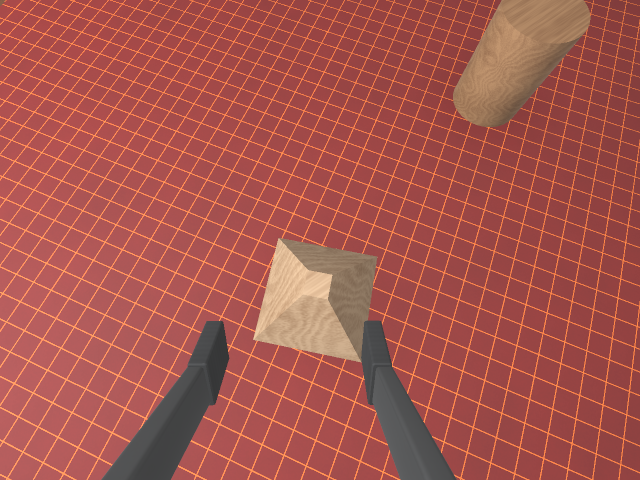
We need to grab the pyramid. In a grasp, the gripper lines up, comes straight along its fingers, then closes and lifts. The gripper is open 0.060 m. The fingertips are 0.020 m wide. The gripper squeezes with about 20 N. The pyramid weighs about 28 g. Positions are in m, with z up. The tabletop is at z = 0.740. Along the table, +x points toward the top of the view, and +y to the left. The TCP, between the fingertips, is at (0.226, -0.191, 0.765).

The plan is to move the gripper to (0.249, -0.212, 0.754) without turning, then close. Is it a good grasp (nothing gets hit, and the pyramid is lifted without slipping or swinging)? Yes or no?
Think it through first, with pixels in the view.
Open fingertips: (277, 292) and (398, 292)
Their height above the table: 0.014 m
Way in: a finger hits the pyramid at (274, 320).
Answer: No
